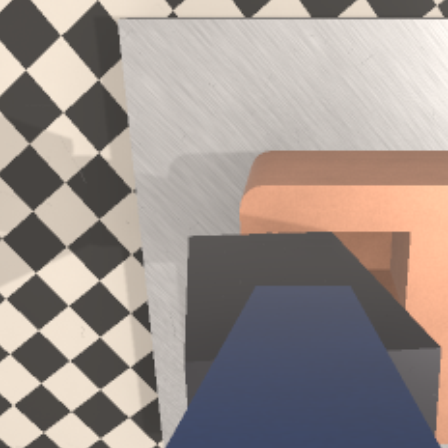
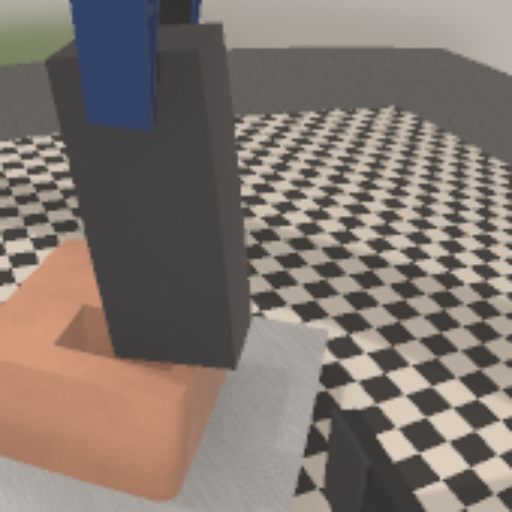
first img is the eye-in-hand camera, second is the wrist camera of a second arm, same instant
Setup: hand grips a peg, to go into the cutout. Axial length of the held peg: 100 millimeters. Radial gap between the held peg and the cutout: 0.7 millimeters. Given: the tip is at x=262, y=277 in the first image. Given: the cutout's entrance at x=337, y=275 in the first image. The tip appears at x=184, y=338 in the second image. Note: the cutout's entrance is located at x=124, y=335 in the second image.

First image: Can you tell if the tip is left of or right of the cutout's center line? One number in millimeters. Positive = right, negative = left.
-22
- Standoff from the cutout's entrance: 6 mm
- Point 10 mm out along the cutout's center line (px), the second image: x=123, y=312
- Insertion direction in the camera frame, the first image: [0.00, -0.47, 0.89]
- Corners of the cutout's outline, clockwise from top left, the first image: x=266, y=232, x=410, y=232, x=404, y=316, x=268, y=316

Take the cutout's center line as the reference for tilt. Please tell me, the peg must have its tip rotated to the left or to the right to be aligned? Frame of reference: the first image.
To the right.

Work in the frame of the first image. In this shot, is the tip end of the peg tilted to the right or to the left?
It's tilted to the left.
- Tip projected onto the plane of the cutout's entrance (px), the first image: x=263, y=270
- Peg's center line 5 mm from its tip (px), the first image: x=263, y=281
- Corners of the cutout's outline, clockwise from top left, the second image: x=83, y=304, x=192, y=326, x=170, y=372, x=53, y=345

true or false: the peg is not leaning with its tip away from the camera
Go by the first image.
false

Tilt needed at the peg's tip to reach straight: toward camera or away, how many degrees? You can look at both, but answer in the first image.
Toward, 6°

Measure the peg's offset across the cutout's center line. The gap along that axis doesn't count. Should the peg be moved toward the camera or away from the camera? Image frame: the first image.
away from the camera

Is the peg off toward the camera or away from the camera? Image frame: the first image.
toward the camera
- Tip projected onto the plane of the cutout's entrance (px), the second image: x=183, y=351
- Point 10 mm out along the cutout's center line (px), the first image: x=338, y=287
